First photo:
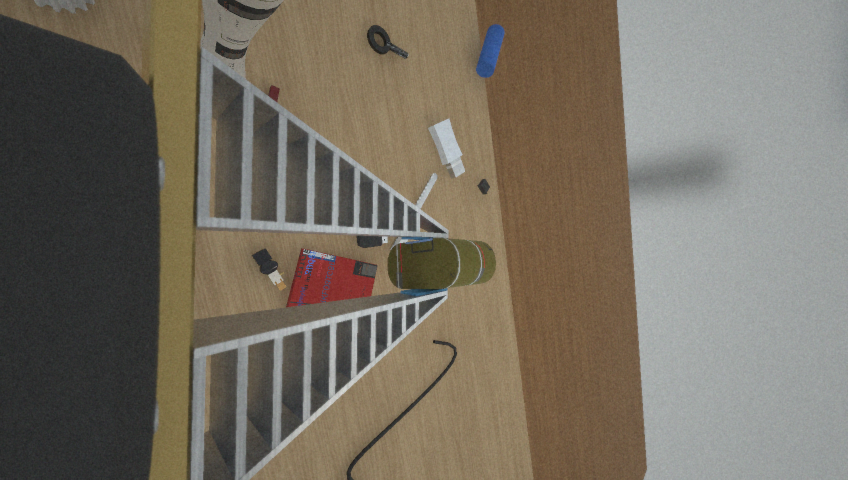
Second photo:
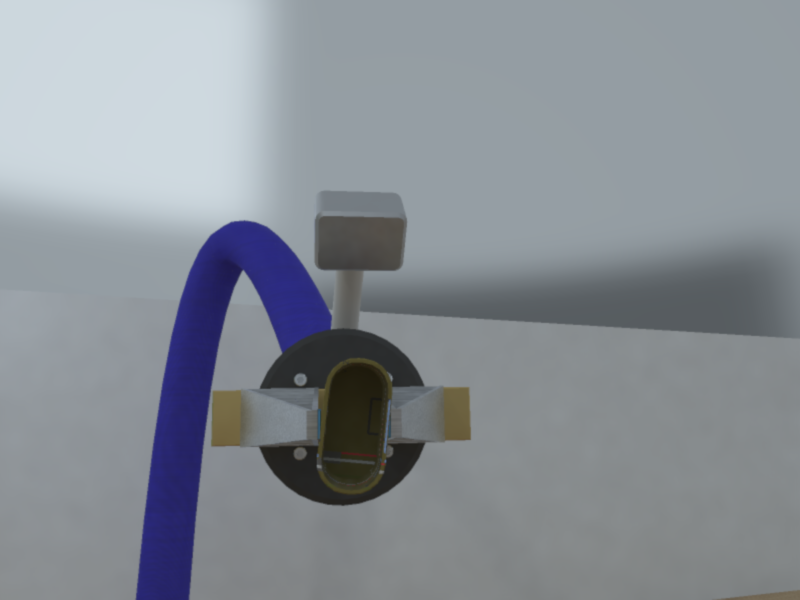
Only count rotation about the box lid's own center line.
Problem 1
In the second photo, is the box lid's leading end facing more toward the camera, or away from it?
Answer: Toward
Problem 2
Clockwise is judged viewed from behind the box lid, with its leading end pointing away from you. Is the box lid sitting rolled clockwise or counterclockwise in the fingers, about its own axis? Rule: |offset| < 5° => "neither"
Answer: Counterclockwise
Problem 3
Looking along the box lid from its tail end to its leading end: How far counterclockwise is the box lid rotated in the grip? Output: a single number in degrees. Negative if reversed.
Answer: 6
